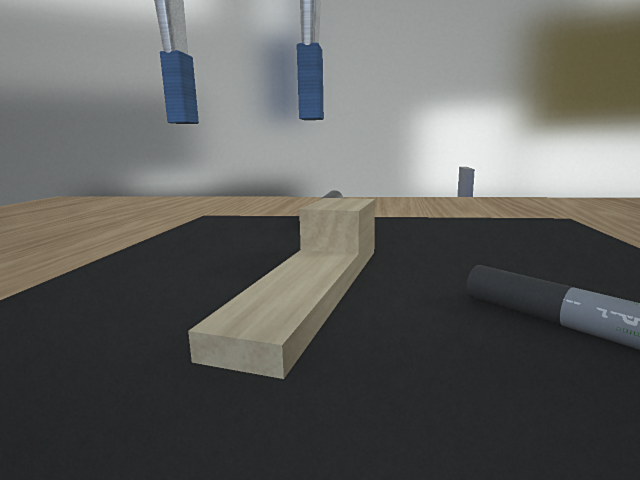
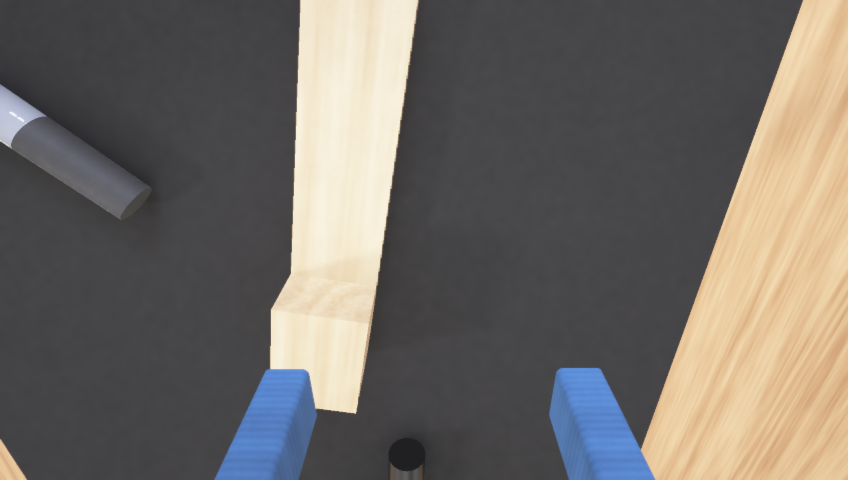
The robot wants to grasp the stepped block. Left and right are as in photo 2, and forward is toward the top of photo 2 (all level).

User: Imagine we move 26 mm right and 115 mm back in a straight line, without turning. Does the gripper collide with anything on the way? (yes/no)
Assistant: no
